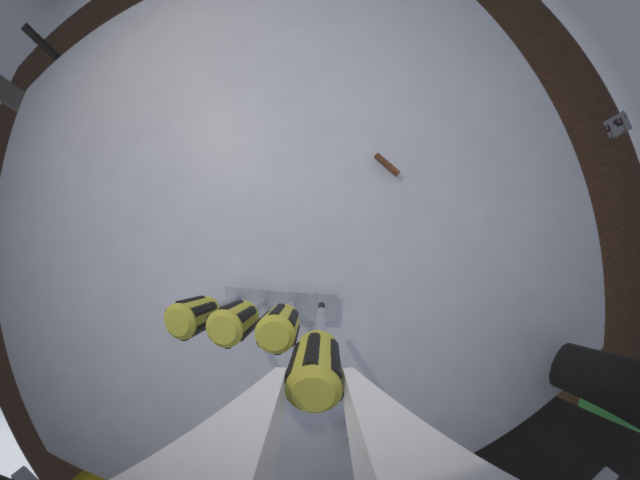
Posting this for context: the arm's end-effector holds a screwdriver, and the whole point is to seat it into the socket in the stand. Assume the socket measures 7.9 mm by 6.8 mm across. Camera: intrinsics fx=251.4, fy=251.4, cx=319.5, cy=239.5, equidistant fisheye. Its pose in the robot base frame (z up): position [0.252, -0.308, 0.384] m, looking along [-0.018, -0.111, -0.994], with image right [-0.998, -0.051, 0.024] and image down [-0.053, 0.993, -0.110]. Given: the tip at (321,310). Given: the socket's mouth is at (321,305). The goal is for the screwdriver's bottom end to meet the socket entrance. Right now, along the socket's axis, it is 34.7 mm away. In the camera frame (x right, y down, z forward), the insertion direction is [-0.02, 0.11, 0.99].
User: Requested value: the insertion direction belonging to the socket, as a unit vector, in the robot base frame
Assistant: [0.00, 0.00, -1.00]
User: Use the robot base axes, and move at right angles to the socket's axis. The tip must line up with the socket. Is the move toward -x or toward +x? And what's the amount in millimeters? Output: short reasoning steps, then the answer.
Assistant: Move to the right ≈ 1.3 mm, along [-1.00, -0.05, 0.00]
Move toward the bottom of the picture ≈ 0.7 mm, along [-0.05, 1.00, 0.00]
x: 1.3 × -1.0 + 0.7 × -0.05 = -1.3 mm
Answer: -x, 1.3 mm
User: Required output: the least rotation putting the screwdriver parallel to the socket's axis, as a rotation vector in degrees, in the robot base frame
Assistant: [5, -3, 0]
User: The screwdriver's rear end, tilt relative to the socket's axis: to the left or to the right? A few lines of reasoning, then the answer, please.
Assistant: Tip at (321,310)
50 mm back along its center line: (319,329)
If it were straight, that would be at (323,323)
The difference has a component of 4.0 px to the left
At about 1.5 px/mm, that's 4.0 / 1.5 = 2.7 mm
Its rear end leans asin(2.7 / 50) = 3° that way, so its tip points to the right
Answer: left
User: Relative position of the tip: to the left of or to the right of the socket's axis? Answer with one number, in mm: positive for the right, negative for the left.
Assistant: -1.3
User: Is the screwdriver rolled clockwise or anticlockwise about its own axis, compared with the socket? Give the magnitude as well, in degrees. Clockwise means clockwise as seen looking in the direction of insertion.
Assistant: Can't tell exactly from this view: somewhere between 14 degrees clockwise and 20 degrees anticlockwise. A closer look or another angle would help.
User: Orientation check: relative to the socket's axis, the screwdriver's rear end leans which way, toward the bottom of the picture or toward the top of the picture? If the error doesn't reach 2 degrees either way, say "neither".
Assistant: down
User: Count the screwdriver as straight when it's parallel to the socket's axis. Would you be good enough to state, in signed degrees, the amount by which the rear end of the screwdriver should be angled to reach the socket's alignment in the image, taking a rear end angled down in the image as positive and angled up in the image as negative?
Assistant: -5°
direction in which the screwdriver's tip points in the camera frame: [0.03, 0.03, 1.00]
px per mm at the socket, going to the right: 1.0
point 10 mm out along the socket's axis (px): (322,307)
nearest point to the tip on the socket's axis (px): (322,311)
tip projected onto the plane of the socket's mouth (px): (320,304)
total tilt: 6 degrees
